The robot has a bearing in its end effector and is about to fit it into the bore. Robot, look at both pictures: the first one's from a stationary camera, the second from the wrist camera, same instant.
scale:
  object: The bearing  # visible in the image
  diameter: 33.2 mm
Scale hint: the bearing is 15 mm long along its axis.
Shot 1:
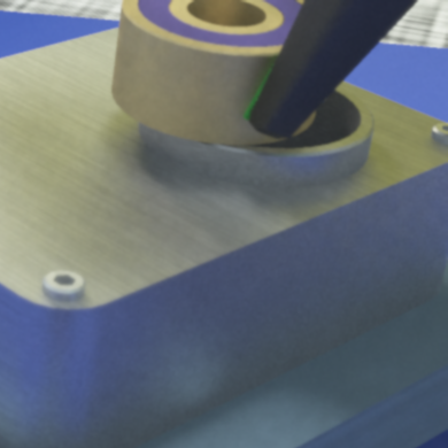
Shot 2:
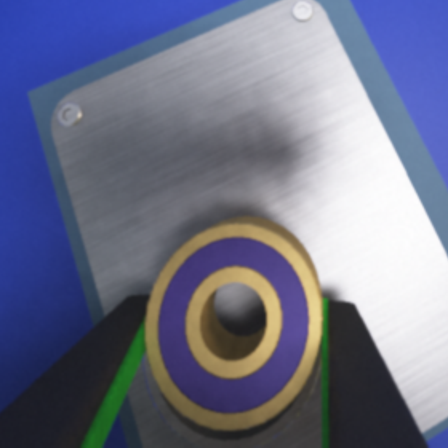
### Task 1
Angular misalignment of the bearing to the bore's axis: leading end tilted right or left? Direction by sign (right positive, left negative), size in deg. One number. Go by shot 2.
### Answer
1.9
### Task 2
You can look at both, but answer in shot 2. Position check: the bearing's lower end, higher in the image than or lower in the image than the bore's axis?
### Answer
higher
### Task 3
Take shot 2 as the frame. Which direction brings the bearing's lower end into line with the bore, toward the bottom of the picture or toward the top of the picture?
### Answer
down
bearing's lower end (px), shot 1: (212, 98)
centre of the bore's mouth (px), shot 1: (257, 104)
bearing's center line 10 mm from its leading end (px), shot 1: (221, 41)
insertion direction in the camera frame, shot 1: [-0.05, 0.86, 0.50]
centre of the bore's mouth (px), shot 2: (233, 340)
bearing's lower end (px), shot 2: (244, 301)
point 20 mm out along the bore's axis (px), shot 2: (220, 375)
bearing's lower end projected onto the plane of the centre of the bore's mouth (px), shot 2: (244, 301)
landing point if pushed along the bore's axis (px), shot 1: (211, 102)
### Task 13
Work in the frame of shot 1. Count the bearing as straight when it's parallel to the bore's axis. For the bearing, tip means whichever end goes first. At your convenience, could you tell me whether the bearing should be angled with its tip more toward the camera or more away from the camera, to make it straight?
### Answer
Toward
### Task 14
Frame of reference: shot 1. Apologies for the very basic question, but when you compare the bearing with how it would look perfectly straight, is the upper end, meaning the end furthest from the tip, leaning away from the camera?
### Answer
No
